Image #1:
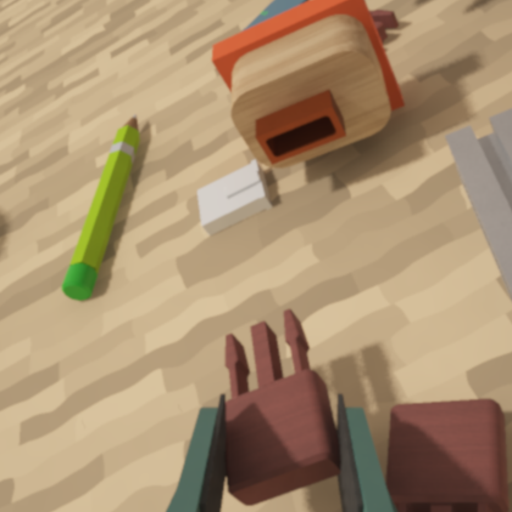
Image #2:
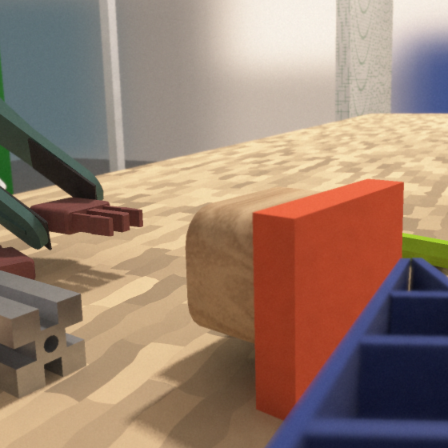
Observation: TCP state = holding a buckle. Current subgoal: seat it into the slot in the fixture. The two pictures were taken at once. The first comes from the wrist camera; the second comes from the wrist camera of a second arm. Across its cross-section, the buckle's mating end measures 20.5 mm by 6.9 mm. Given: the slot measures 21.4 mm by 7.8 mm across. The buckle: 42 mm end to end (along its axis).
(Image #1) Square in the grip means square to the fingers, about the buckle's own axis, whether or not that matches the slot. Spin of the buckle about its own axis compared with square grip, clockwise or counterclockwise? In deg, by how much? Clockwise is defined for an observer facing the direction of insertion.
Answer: Counterclockwise, 26°
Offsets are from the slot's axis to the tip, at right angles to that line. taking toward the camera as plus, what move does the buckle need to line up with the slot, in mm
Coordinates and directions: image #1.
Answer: +11.2 mm
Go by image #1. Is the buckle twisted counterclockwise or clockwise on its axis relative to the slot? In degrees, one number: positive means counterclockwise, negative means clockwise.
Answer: 0
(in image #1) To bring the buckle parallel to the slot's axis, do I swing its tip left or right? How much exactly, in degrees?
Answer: Right, 6°
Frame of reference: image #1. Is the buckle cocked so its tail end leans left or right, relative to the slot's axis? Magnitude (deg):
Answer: Right, 6°
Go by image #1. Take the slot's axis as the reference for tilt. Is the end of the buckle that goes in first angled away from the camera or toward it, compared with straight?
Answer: away
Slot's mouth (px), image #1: (301, 136)
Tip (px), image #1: (263, 329)
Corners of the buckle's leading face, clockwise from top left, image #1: (224, 335), (290, 308), (301, 323), (237, 349)
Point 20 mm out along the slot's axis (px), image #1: (304, 178)
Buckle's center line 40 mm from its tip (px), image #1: (284, 472)
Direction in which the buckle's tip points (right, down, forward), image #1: [-0.13, -0.68, 0.72]
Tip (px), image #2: (126, 222)
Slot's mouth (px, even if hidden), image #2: (229, 244)
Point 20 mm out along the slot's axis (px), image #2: (180, 235)
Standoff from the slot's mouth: 65.5 mm
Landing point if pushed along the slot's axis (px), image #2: (263, 249)
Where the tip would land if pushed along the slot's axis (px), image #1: (260, 167)
